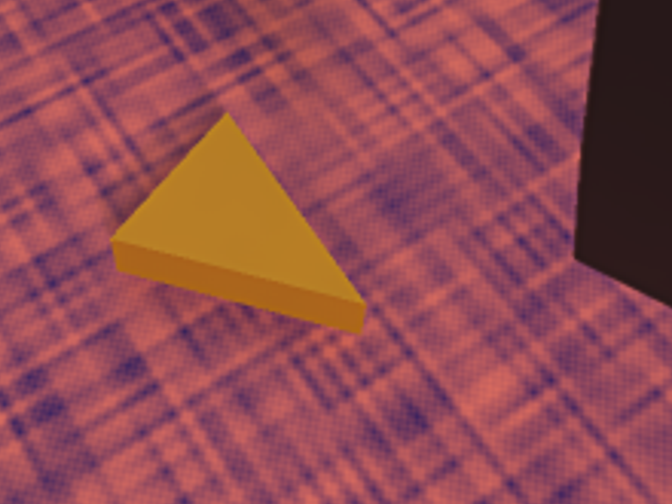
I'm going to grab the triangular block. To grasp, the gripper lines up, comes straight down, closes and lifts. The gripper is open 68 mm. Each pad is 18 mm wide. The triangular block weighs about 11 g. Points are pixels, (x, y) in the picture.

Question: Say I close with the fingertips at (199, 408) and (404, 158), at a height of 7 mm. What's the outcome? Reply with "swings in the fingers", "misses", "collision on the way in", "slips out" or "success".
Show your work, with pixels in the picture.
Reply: Way in: clear.
The fingers overlap it by 7 mm from their tips.
Width at the pads: 16 mm
Once gripped, the pads press on it about 20° from head-on.
Weight: about 11 g
Center of mass: (233, 231), 17 mm horizontally from the middle of where it's gripped
The pads can hold that.
Answer: success
